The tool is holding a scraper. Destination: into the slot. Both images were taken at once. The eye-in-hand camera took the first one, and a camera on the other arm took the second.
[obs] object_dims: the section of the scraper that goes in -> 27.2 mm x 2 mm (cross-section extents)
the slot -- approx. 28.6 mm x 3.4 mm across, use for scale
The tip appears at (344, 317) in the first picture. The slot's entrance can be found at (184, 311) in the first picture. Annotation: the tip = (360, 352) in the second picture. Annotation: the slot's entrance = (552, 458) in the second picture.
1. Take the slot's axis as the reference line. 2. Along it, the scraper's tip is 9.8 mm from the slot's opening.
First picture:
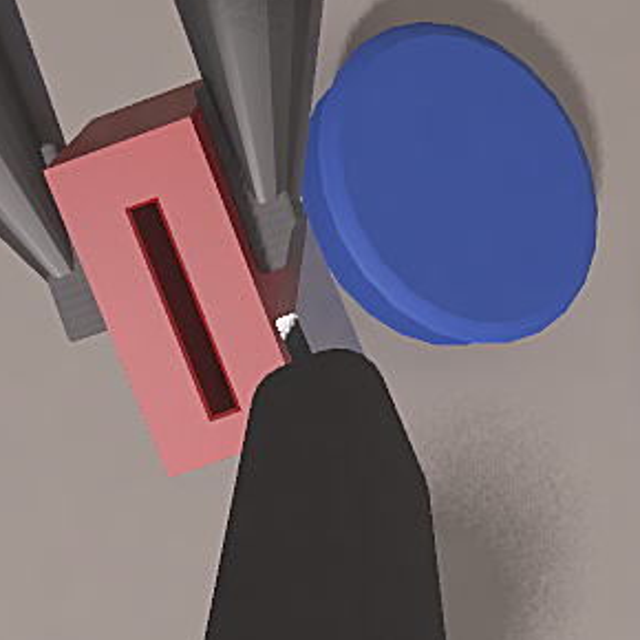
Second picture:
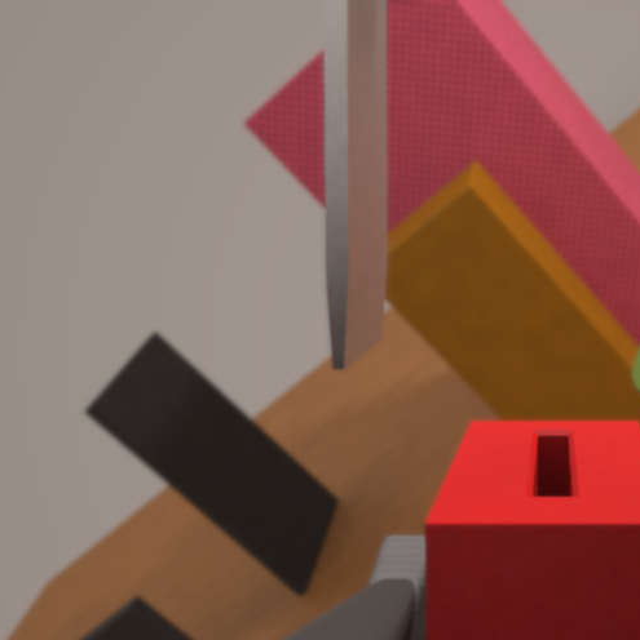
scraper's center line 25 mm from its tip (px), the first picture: (342, 376)
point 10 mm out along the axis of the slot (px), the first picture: (177, 331)
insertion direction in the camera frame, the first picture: [0.01, -0.25, 0.97]
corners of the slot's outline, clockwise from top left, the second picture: (537, 430), (568, 430), (573, 495), (532, 495)
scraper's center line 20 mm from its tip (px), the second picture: (359, 153)
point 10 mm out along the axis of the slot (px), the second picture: (552, 356)
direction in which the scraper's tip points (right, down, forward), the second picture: [-0.02, 0.99, 0.11]
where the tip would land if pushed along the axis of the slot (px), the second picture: (362, 447)
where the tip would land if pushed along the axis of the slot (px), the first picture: (343, 298)

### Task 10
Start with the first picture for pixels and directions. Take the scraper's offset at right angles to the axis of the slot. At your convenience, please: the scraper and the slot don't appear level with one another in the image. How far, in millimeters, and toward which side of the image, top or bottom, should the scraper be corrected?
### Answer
Toward the bottom, 2 mm

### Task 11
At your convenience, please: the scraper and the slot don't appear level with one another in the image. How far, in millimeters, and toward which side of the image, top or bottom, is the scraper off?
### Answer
Toward the top, 2 mm

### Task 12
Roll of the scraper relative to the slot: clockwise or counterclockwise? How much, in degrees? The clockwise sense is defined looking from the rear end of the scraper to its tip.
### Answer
2° counterclockwise

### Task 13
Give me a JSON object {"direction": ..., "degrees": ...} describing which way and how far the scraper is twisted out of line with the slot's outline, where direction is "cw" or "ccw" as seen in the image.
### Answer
{"direction": "ccw", "degrees": 2}

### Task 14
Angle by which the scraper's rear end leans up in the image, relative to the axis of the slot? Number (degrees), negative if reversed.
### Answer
0

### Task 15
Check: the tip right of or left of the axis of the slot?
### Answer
right

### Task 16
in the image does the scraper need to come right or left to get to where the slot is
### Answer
left
